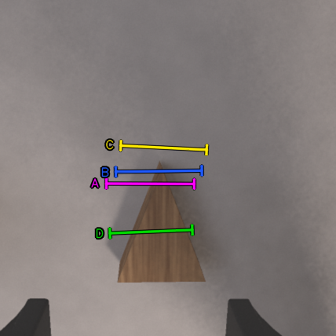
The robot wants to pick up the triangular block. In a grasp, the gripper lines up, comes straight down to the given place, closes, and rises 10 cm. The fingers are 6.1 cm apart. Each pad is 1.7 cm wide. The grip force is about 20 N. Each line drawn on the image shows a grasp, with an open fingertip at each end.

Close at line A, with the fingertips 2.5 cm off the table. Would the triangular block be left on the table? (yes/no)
no
